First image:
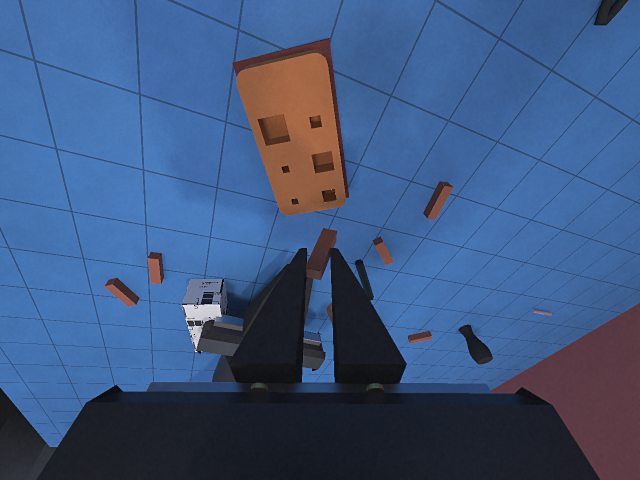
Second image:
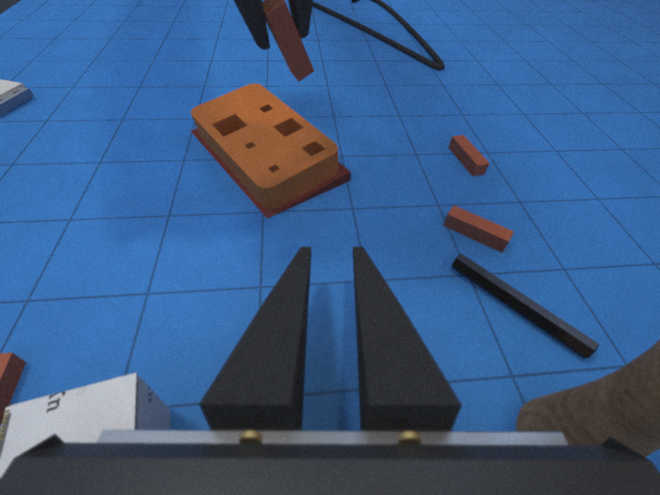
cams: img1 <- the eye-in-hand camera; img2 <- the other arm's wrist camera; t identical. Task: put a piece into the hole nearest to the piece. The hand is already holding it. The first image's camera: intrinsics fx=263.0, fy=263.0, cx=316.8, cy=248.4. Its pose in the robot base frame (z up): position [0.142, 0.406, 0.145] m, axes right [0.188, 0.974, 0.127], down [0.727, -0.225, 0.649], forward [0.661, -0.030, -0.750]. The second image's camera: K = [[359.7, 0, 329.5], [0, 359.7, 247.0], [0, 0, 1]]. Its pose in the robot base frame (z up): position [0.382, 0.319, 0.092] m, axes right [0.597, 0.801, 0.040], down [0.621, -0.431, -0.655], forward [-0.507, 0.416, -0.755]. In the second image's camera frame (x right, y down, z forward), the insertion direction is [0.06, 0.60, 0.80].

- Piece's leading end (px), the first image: (330, 234)
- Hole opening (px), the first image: (329, 195)
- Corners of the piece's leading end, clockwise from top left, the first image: (323, 227), (337, 230), (336, 240), (323, 237)
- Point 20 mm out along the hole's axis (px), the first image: (330, 211)
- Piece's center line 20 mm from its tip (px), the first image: (320, 257)
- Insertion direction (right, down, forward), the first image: [0.00, -0.67, 0.74]
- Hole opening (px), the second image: (313, 148)
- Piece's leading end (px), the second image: (302, 72)
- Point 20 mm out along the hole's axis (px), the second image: (309, 115)
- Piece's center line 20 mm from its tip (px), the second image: (284, 32)
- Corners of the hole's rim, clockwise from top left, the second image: (301, 147), (315, 140), (325, 148), (311, 156)
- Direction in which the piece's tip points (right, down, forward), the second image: [0.31, 0.39, 0.87]
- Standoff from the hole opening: 42.9 mm
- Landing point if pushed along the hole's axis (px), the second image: (312, 149)
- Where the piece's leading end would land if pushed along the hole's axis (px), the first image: (327, 196)

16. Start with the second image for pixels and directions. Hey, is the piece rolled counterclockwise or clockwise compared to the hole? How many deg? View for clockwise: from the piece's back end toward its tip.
10° clockwise

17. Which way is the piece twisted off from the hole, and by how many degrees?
Clockwise, 10°

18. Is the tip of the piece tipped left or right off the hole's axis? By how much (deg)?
16° right

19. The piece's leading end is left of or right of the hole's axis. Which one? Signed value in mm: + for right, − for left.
-0.7

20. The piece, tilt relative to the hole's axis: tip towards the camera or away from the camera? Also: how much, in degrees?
11° away

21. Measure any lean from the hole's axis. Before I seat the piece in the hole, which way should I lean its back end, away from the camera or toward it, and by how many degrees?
Away from the camera, by 11 degrees.
